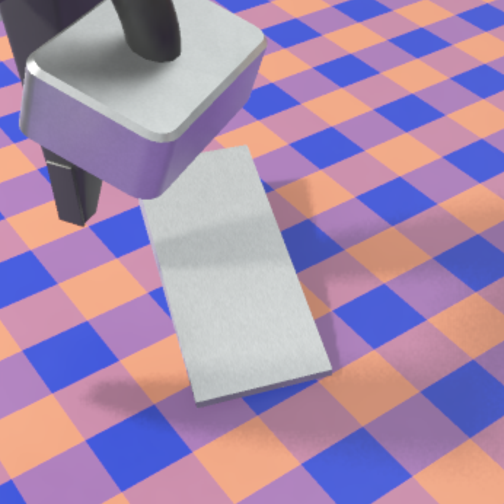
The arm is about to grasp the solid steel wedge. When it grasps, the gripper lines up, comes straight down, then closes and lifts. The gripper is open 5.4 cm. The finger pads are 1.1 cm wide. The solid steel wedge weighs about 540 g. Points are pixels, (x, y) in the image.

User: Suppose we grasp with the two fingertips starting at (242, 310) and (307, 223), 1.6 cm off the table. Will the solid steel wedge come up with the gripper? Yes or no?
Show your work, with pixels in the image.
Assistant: Way in: clear.
Between the pads: nothing. They close 0.4 cm short of it.
Answer: No
